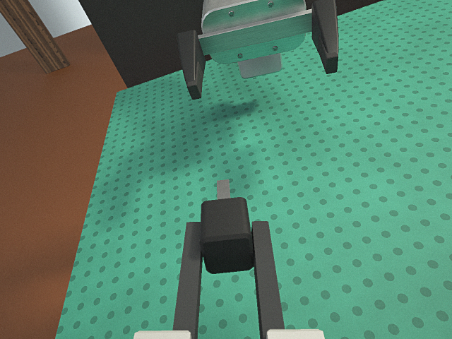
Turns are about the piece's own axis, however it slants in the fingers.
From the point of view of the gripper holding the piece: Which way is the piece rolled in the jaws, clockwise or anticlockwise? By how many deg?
Anticlockwise, 6°
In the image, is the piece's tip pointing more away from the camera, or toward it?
Away
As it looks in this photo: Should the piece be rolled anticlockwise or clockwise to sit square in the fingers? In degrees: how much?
Clockwise, 6°
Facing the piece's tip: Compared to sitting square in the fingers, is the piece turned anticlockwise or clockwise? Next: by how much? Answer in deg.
Clockwise, 6°
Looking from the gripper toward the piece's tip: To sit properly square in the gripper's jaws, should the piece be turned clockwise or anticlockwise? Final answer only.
Clockwise
